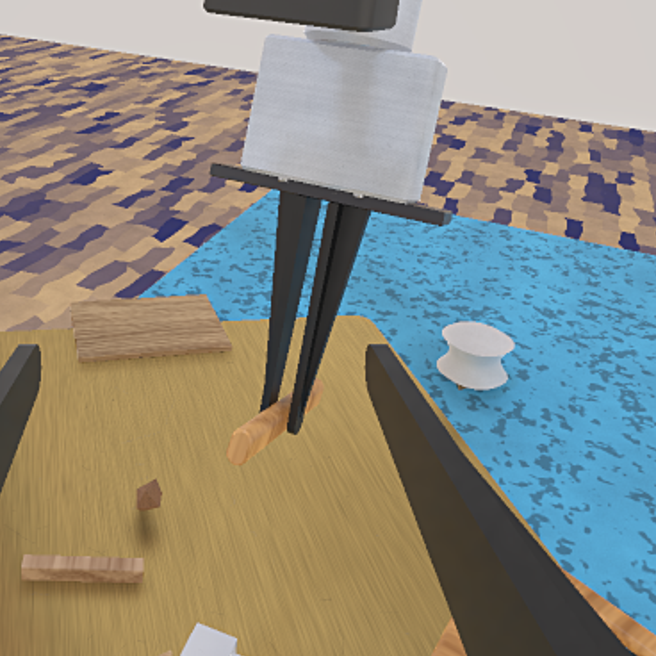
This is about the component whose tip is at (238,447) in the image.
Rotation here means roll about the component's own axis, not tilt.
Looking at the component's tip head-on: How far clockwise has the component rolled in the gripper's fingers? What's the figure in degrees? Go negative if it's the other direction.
8

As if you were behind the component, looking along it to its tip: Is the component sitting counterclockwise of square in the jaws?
yes

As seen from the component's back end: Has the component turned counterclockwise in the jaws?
yes
